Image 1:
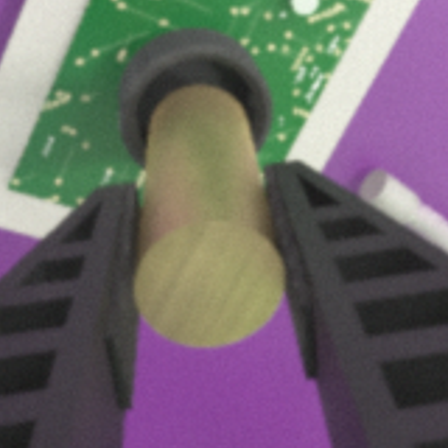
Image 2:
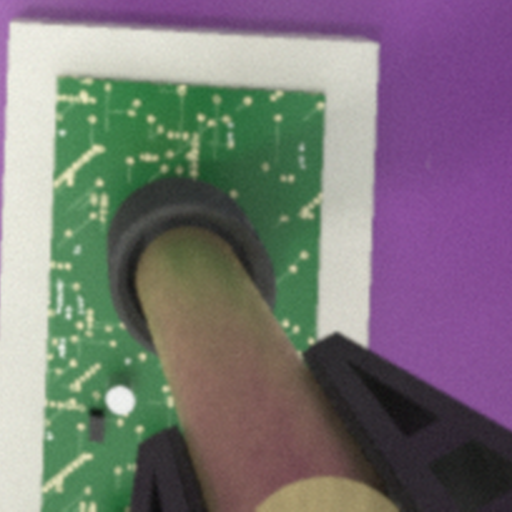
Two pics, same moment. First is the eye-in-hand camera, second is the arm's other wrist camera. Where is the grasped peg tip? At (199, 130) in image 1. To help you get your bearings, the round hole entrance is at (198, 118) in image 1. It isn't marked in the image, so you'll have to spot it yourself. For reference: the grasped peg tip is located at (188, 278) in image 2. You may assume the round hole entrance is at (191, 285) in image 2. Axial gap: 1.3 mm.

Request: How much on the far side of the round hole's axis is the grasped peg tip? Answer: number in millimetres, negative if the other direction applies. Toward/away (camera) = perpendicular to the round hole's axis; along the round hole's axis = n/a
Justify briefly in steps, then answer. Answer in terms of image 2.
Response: Image 2: leading end at (188, 278), round hole at (191, 285)
Image 1: leading end at (199, 130), round hole at (198, 118)
Let g be the gap along the axis, d the offset away from image 2's camera, and s the offset to the right in image 2
s ≈ -0.3 mm
In image 2 it looks -1.3 mm out along the axis: 0.54 g + 0.84 d = -1.3
In image 1 it looks 2.6 mm out along the axis: 0.45 g - 0.84 d - 0.31 s = 2.6
Solving: g = 1.2 mm, d = -2.3 mm
So: -2.3
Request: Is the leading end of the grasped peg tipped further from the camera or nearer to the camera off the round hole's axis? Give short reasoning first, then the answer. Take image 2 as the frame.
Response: If it were straight, the grasped peg would be seen about 32° from end-on
It's seen about 35° from end-on
Its tail end leans 35 - 32 = 3° further from the camera, so its leading end points nearer to the camera
So: Nearer
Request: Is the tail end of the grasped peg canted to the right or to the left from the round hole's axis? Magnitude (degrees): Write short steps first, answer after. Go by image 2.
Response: Leading end at (188, 278)
30 mm back along its center line: (246, 401)
If it were straight, that would be at (225, 399)
The difference has a component of 19.5 px to the right
At about 6.6 px/mm, that's 19.5 / 6.6 = 3.0 mm
Its tail end leans asin(3.0 / 30) = 6° that way, so its leading end points to the left
So: 6 degrees right
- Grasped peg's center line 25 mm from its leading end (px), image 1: (203, 187)
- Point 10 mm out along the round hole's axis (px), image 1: (204, 139)
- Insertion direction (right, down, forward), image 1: [-0.22, -0.36, 0.91]
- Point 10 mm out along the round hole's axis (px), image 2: (202, 318)
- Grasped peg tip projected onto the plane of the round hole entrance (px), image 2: (187, 275)
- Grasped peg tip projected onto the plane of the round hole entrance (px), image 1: (198, 128)
